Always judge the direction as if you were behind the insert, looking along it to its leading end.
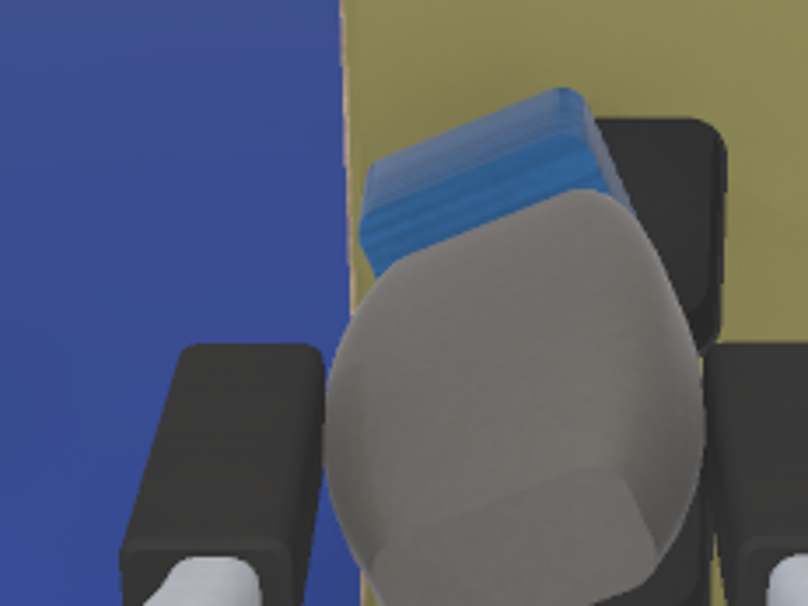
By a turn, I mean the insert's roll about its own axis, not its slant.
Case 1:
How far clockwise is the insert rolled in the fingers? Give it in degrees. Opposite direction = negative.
-23
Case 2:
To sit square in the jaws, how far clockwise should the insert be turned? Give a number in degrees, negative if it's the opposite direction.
23
